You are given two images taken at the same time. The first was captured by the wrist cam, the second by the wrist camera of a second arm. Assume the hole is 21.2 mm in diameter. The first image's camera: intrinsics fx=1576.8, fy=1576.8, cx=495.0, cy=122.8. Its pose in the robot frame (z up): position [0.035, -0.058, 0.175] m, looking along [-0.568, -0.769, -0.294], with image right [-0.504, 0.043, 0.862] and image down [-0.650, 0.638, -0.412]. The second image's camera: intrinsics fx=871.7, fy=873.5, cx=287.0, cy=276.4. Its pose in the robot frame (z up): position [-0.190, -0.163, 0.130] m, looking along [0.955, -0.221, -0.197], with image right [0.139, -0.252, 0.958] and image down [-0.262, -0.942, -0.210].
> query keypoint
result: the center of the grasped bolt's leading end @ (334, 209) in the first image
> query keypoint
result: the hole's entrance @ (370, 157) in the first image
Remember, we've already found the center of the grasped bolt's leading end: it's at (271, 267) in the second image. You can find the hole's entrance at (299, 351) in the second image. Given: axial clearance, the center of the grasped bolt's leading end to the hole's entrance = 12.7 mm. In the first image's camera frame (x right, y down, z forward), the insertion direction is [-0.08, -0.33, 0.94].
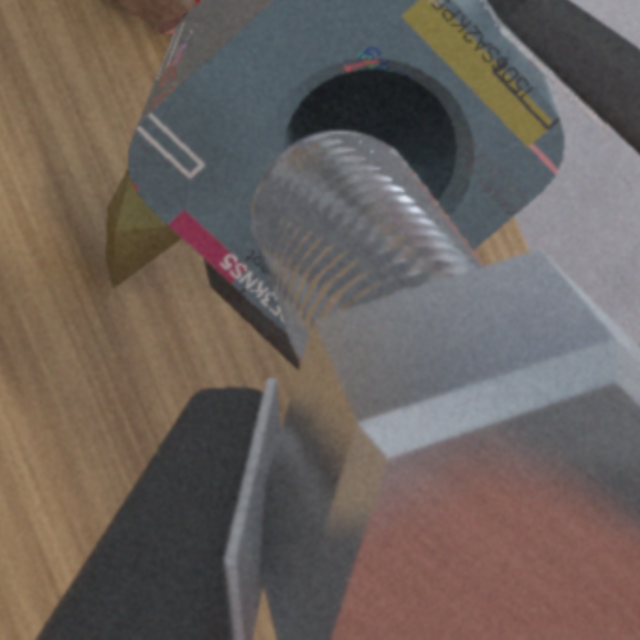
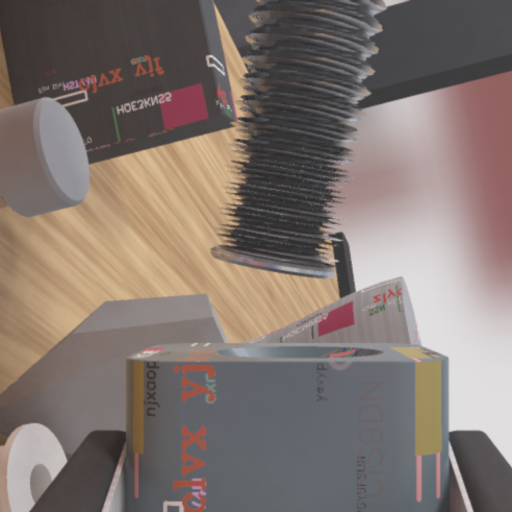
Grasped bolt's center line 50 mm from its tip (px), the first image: (440, 403)
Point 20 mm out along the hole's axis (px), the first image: (371, 221)
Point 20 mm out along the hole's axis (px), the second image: (299, 217)
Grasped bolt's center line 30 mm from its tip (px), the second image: (307, 68)
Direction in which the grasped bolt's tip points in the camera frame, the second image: [-0.18, 0.98, 0.08]
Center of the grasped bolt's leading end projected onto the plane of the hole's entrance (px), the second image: (271, 350)
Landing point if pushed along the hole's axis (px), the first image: (336, 169)
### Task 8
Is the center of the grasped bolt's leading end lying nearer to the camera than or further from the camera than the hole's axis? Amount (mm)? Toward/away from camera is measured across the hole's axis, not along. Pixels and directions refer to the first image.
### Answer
Further, 1.7 mm
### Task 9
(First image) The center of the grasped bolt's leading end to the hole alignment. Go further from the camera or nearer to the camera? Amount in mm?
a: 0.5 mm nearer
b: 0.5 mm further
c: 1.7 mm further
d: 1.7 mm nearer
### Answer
d
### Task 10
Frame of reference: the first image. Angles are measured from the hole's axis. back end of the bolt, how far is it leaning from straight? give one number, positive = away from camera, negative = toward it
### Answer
-3°
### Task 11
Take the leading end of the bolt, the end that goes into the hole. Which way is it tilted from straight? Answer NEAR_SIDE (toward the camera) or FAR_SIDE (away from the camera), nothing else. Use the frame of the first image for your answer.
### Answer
FAR_SIDE
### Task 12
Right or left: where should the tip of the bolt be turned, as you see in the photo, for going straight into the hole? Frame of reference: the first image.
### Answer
right
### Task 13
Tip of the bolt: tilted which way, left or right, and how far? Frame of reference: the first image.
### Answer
11° to the left
